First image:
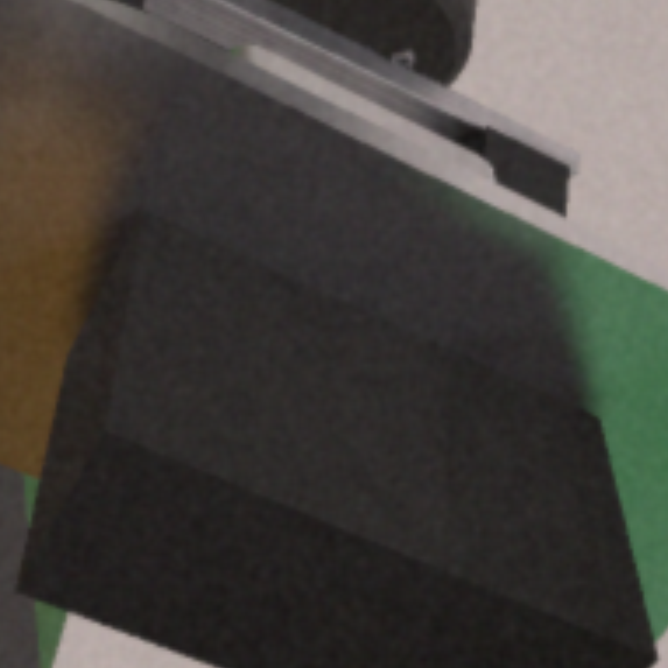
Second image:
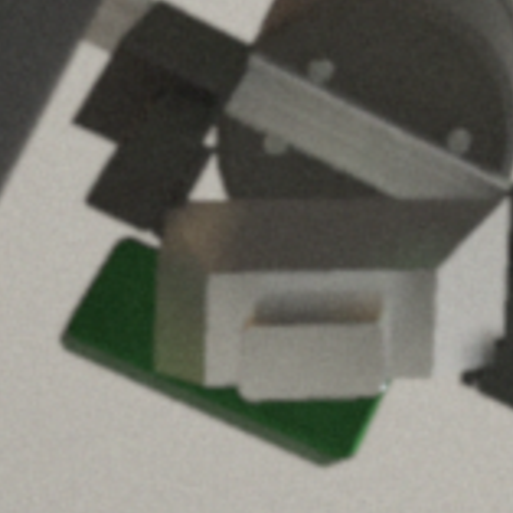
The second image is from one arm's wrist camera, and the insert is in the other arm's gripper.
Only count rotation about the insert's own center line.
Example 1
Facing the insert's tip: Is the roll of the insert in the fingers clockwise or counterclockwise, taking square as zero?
Counterclockwise
